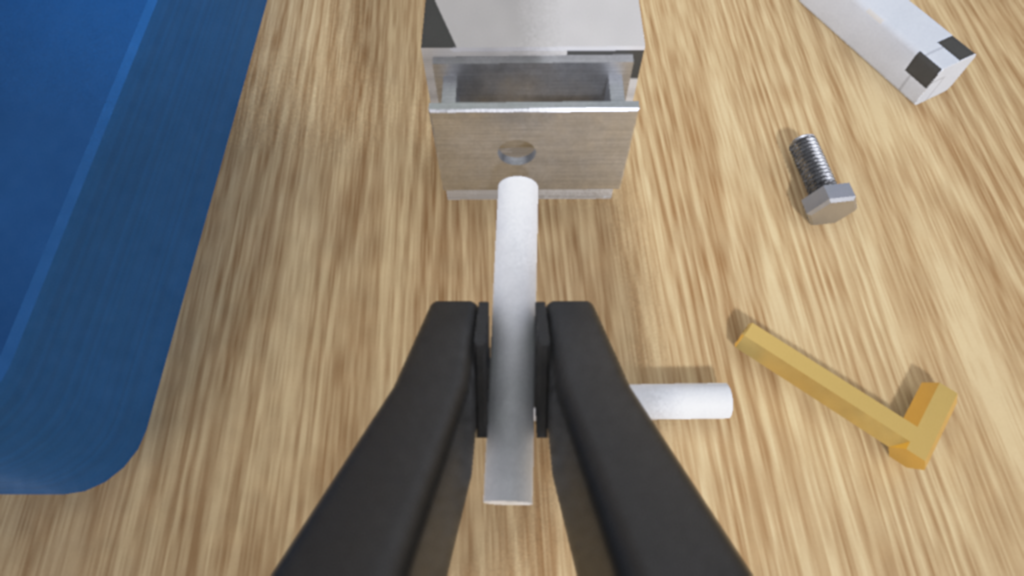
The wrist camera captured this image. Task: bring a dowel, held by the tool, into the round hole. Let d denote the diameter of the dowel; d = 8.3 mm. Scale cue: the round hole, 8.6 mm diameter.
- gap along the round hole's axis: 12.4 mm

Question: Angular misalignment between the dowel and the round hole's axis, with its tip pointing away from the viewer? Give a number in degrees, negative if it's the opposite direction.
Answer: -4
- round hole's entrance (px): [516, 152]
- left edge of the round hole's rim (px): [497, 153]
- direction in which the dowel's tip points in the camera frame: [0.03, -0.92, 0.40]
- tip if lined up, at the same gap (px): [517, 198]
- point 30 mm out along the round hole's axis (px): [517, 269]
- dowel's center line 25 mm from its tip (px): [514, 297]

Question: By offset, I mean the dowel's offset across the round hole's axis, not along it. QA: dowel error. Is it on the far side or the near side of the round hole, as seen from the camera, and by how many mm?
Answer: Near side, 3.8 mm

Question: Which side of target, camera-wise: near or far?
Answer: Near.
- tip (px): [518, 187]
